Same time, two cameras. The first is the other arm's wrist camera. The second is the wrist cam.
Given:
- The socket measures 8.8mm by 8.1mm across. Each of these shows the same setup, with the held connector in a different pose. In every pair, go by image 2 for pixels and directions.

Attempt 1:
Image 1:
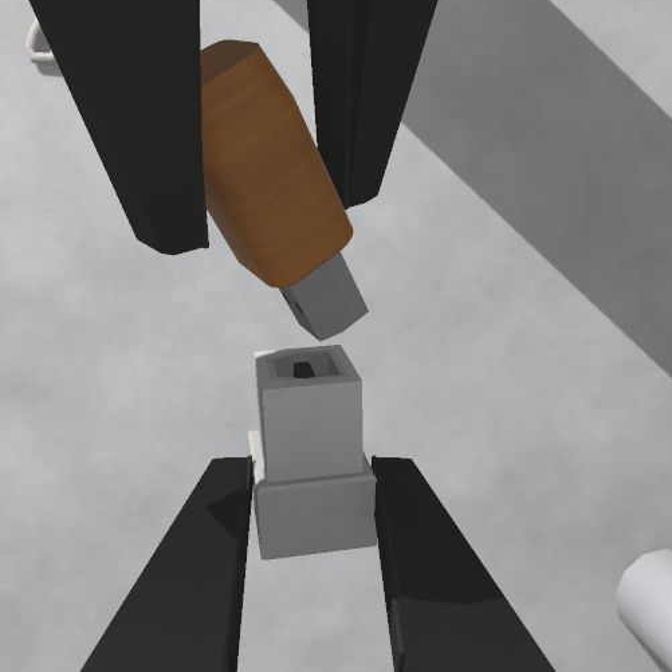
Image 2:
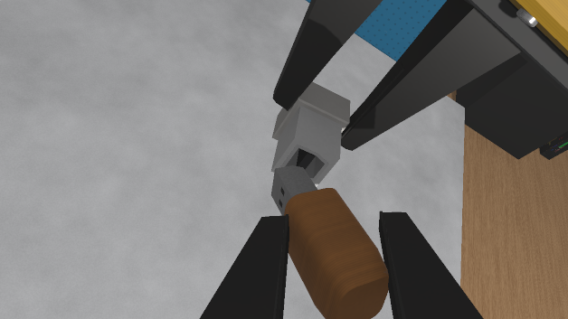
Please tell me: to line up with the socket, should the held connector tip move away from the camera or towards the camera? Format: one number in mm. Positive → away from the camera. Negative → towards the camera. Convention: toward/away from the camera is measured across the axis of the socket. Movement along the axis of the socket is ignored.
1

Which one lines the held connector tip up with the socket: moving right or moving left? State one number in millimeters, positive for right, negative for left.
4

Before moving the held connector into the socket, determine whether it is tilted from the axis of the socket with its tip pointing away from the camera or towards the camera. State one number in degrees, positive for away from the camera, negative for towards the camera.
8

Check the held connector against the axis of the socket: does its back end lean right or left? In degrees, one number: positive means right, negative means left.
29

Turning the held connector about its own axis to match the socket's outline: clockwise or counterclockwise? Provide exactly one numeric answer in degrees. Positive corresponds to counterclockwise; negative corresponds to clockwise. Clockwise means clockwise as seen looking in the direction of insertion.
-18
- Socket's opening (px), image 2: [304, 165]
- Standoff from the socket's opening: 6 mm

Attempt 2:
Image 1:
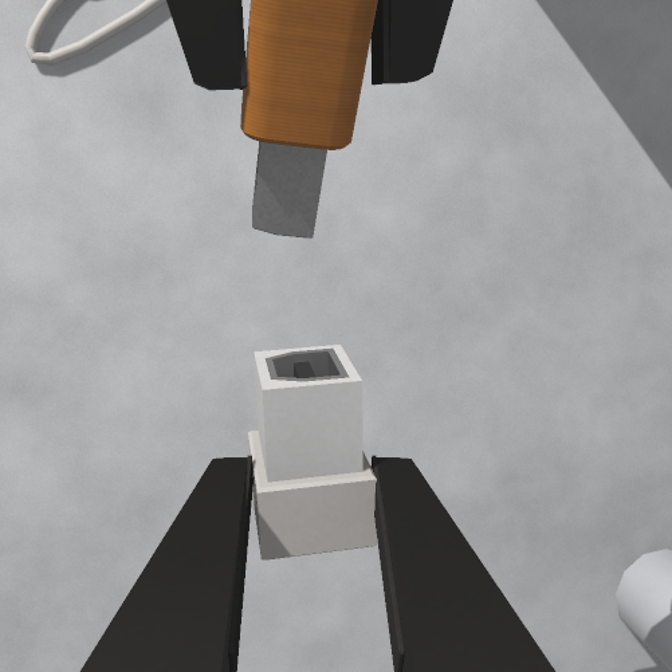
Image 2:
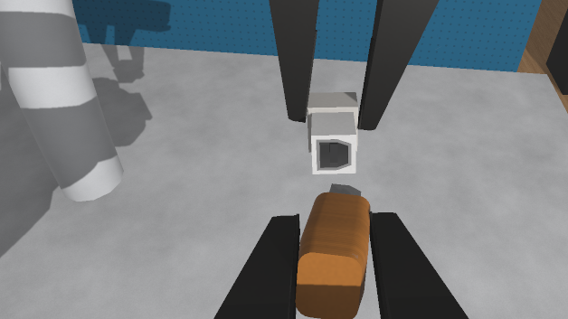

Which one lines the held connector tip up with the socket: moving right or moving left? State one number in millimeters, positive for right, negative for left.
-2

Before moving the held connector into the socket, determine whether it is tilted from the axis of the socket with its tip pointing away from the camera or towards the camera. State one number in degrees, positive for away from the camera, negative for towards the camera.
18

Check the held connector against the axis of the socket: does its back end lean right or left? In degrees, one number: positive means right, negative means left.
-7

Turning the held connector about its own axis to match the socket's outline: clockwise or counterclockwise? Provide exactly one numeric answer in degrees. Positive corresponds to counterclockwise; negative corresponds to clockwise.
4
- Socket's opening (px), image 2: [333, 155]
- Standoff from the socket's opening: 19 mm

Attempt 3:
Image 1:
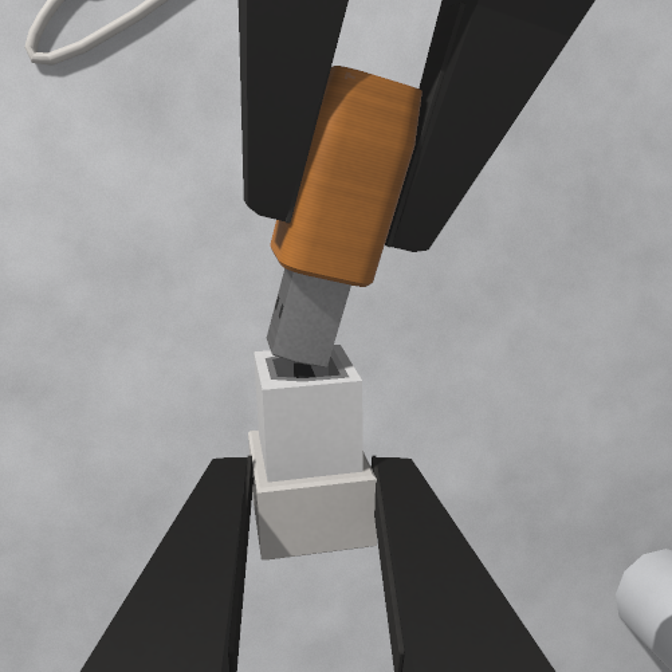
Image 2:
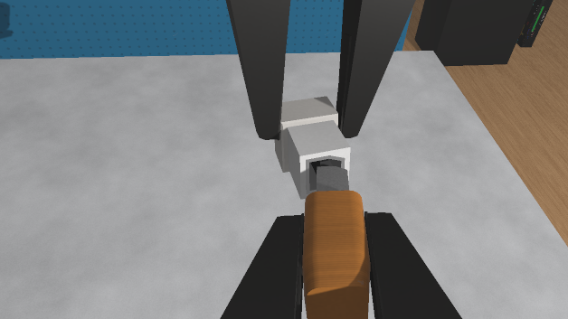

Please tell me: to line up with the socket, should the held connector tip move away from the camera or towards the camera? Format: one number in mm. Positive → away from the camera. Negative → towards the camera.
-1

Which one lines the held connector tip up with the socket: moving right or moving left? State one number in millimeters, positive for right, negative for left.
-1

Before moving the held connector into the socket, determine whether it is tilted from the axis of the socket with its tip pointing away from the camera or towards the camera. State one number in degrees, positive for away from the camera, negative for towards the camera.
7

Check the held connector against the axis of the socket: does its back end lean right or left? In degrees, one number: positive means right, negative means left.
-15

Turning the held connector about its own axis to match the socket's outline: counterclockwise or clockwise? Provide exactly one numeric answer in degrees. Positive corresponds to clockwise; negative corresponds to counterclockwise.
2
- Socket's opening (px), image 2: [325, 173]
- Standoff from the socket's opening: 2 mm

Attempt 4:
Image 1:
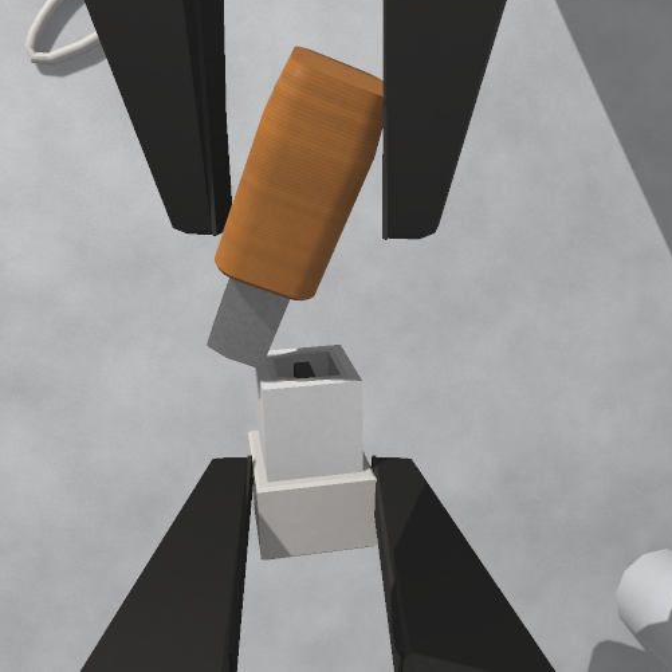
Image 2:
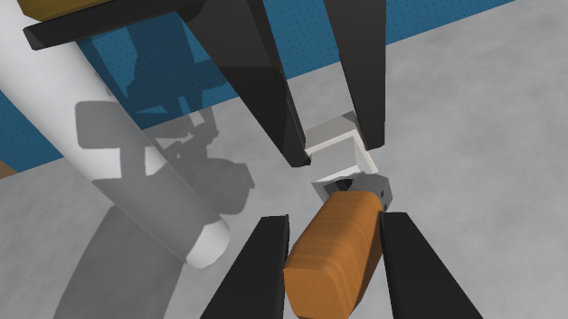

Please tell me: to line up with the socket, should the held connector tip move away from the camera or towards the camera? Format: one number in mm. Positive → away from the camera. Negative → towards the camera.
4

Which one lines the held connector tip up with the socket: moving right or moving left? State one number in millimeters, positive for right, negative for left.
-8

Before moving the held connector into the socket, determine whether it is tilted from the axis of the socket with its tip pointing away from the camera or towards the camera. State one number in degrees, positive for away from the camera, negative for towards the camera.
9

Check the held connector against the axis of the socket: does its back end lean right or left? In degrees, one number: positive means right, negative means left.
-24

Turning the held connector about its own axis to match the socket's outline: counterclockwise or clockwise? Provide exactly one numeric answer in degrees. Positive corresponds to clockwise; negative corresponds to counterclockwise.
-9
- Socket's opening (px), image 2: [344, 192]
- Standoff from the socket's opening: 4 mm

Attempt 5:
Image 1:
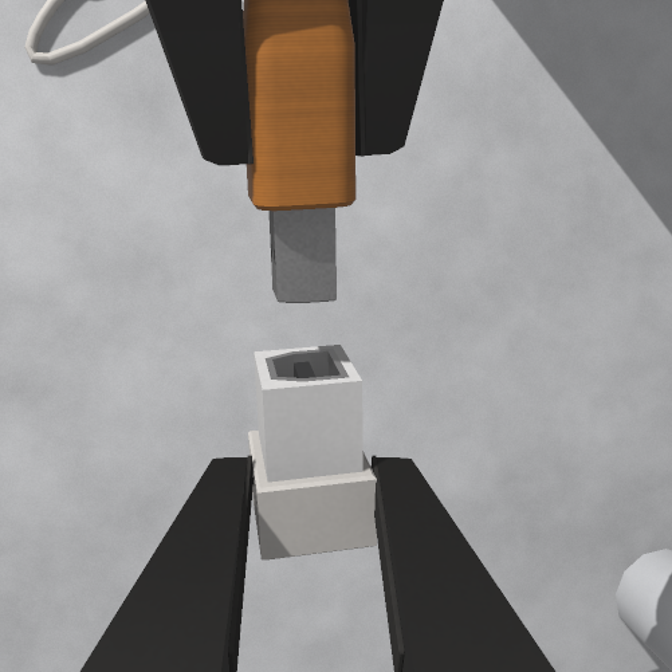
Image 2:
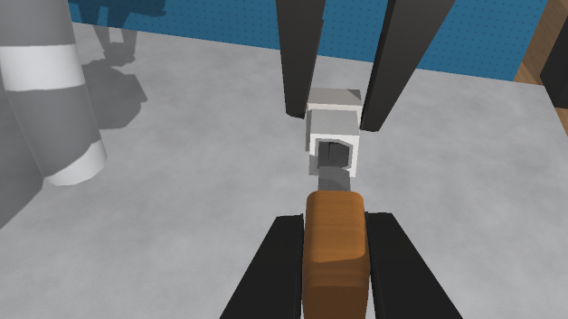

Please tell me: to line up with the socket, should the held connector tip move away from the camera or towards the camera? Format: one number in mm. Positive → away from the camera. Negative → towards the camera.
0

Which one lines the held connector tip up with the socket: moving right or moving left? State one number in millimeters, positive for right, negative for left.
0

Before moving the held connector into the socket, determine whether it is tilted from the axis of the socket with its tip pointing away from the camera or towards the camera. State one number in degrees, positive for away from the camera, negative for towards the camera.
0

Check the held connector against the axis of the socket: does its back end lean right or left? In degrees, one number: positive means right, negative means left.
0

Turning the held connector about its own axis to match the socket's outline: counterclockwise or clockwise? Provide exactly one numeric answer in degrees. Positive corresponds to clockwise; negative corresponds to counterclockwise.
0
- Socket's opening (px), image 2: [333, 155]
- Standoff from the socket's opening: 10 mm

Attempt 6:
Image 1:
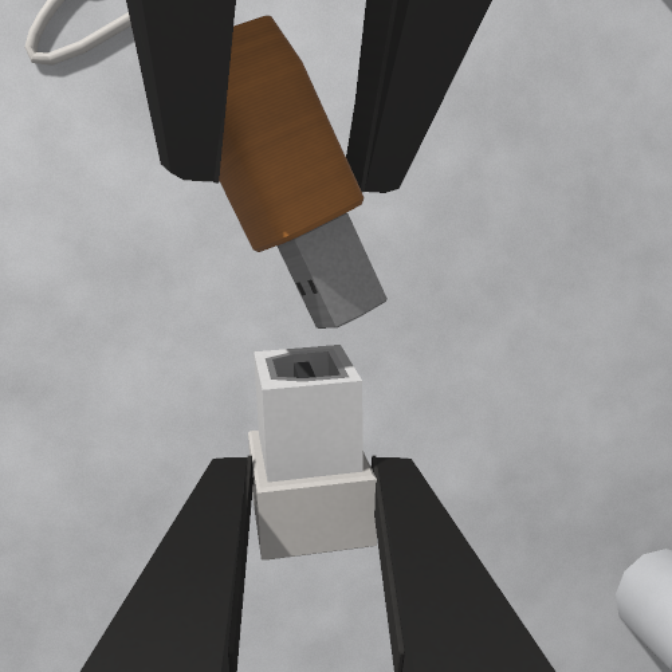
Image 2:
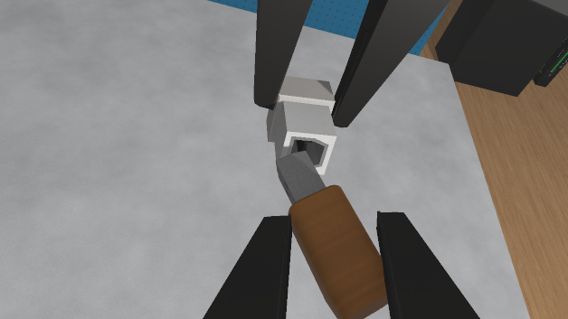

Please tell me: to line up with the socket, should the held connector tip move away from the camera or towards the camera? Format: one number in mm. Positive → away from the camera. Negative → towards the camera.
5

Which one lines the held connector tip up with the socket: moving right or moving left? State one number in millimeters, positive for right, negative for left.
4

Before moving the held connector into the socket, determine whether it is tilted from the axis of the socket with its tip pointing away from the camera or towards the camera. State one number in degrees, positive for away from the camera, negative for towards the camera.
-18

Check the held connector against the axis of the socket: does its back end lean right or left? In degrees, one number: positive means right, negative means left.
17

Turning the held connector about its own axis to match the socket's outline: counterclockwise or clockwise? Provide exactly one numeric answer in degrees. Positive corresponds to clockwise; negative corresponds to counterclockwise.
20
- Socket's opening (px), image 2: [306, 154]
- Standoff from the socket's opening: 8 mm
